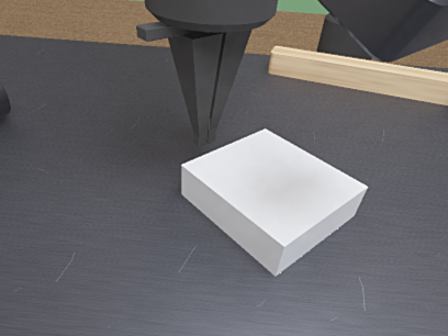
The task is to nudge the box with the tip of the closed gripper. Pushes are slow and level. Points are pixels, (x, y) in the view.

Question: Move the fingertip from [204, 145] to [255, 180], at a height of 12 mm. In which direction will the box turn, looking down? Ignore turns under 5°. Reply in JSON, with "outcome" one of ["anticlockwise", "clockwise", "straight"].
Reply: {"outcome": "straight"}
